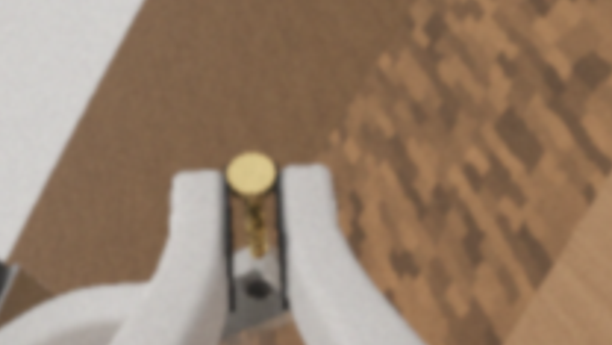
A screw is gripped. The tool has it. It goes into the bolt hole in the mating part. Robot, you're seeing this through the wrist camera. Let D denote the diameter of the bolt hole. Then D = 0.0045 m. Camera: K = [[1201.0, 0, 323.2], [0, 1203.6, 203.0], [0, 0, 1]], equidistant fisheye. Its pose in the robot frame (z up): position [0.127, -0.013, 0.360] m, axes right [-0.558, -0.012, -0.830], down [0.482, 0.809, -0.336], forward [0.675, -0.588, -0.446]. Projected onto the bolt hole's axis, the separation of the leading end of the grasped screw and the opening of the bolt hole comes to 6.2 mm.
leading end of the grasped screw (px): [258, 252]
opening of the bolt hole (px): [259, 286]
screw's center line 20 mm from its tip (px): [252, 185]
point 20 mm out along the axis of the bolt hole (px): [255, 202]
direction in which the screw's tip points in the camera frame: [0.00, 0.54, 0.84]
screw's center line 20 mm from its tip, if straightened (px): [253, 164]
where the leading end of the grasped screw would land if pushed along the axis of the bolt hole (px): [259, 276]
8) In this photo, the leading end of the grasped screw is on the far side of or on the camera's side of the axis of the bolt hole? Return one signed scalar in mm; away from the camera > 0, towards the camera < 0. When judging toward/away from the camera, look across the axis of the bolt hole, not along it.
+2.1
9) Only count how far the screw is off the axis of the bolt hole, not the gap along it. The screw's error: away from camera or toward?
Away from the camera.
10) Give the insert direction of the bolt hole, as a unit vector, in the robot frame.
[0.82, 0.15, -0.55]
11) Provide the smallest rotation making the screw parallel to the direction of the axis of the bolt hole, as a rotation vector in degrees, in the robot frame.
[7, 0, 10]
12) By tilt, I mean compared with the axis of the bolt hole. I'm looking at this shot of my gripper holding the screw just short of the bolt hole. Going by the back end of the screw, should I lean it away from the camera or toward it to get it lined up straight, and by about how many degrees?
Away from the camera, 12°
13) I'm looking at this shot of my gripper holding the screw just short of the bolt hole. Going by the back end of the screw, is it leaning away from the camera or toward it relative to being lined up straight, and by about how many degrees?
Toward the camera, 12°
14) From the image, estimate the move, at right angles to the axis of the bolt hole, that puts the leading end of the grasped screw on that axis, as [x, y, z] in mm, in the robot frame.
[-0.3, 2.1, 0.1]
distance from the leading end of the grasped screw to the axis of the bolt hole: 2.1 mm
